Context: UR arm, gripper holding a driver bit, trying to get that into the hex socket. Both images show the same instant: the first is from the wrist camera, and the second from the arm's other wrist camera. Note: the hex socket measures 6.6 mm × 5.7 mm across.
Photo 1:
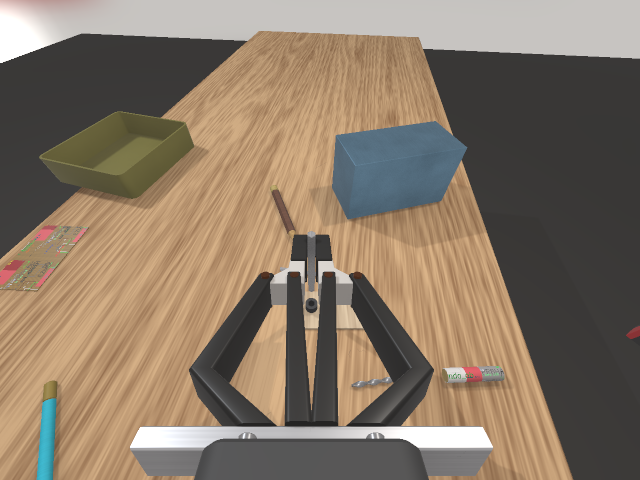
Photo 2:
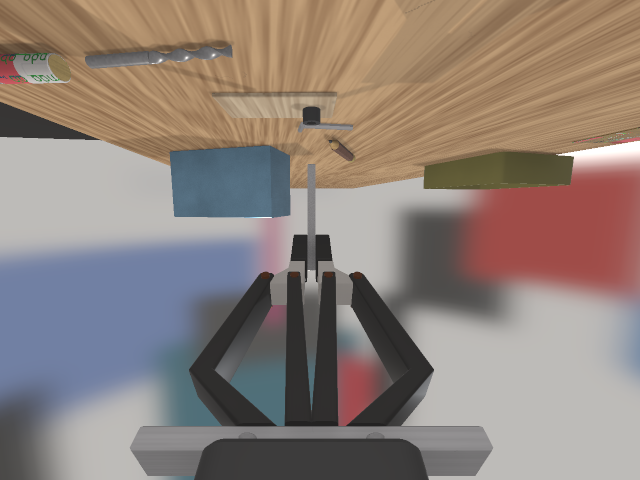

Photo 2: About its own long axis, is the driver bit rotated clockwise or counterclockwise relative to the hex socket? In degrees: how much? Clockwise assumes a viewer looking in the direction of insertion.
Unclear from this view: somewhere between 31.0° clockwise and 7.0° counterclockwise. A closer look or another angle would help.
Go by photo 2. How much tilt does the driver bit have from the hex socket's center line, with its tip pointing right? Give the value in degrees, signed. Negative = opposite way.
0.1
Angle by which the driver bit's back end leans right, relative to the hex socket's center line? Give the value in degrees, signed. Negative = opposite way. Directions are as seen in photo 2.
-0.1
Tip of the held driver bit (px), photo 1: (311, 289)
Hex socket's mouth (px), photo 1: (311, 303)
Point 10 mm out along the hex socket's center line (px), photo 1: (311, 298)
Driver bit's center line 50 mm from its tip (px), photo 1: (311, 253)
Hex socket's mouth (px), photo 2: (311, 123)
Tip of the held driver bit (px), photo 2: (311, 164)
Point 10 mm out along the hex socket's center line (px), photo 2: (311, 139)
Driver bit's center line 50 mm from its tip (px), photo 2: (311, 240)
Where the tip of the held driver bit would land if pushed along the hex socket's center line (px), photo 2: (311, 123)
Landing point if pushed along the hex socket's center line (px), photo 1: (311, 303)
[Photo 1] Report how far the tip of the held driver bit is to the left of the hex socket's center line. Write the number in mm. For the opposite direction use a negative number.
0
